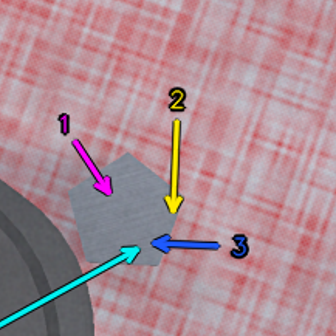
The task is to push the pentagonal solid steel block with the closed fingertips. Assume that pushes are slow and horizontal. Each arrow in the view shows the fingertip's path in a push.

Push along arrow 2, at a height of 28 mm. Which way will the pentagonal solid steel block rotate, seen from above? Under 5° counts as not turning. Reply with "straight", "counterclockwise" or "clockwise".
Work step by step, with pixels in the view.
The push goes from (176, 121) to (173, 210).
In the view, it goes mostly down.
The center of mass is at (125, 216).
The push's line passes right of the center of mass.
Pushing down, right of the center of mass, turns it clockwise.
Answer: clockwise
